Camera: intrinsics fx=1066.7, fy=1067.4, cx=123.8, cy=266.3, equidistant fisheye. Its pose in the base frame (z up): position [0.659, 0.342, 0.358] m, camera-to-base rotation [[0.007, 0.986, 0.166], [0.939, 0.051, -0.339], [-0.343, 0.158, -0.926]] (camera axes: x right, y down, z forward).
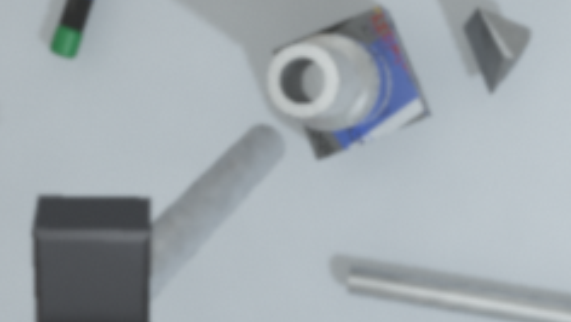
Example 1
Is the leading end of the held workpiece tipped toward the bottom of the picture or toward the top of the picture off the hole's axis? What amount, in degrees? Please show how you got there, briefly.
Leading end at [264, 144]
50 mm back along its center line: [166, 246]
If it were straight, that would be at [202, 158]
The difference has a component of 91.2 px toward the bottom of the picture
At about 5.58 px/mm, that's 91.2 / 5.58 = 16.3 mm
Its tail end leans asin(16.3 / 50) = 19° that way, so its leading end points toward the top of the picture
Final answer: up, 19°
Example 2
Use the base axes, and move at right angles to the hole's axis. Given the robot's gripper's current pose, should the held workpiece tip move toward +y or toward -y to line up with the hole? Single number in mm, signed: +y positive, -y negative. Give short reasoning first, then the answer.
Move to the right ≈ 3.9 mm, along [0.01, 1.00, 0.00]
Move toward the bottom of the picture ≈ -14.3 mm, along [1.00, -0.01, 0.00]
y: 3.9 × 1.0 + -14.3 × -0.01 = 4.0 mm
Final answer: 4.0
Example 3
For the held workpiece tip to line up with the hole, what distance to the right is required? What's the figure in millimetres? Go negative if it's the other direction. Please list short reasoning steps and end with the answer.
Leading end at [264, 144], hole at [302, 80]
Gap along the axis ≈ 23.7 mm
Pushed straight in, it lands at [286, 140]
Its miss has a component of 15.7 px to the left
Scale that way ≈ 4.08 px/mm
Offset = 15.7 / 4.08 = 3.8 mm
Final answer: 3.8
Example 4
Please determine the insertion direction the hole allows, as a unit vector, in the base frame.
[0.00, 0.00, -1.00]
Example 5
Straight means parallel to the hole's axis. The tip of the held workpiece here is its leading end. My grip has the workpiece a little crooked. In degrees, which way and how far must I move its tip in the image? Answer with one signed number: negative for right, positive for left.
9°
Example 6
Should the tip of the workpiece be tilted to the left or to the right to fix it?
The tip should be tilted to the left.
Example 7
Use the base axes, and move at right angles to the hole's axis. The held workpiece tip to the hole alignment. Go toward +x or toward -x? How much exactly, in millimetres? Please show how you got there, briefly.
Move to the right ≈ 3.9 mm, along [0.01, 1.00, 0.00]
Move toward the bottom of the picture ≈ -14.3 mm, along [1.00, -0.01, 0.00]
x: 3.9 × 0.01 + -14.3 × 1.0 = -14.3 mm
Final answer: -x, 14.3 mm
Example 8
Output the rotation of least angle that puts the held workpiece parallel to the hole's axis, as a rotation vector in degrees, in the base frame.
[-9, -19, 0]
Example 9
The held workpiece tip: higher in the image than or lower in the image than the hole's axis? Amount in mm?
lower, 14.3 mm
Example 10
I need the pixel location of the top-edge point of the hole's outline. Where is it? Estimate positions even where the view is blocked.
[302, 56]
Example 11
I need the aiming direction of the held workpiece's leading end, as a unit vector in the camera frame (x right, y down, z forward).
[0.46, -0.46, 0.76]
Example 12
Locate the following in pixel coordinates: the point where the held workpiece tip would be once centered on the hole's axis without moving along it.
[282, 79]
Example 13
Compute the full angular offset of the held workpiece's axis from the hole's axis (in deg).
21°
